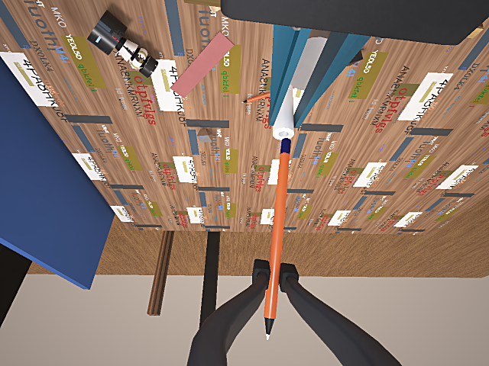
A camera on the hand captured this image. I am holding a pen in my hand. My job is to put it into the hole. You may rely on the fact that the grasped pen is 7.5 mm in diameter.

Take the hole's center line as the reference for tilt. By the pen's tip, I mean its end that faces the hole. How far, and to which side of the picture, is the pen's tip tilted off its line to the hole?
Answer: 5.1° to the right

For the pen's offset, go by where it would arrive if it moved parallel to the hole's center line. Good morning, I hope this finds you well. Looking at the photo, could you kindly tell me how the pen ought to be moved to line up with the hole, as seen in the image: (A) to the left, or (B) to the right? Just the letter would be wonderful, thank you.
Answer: A

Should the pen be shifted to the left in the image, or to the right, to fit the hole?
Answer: It should be shifted to the left.

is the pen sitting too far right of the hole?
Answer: yes
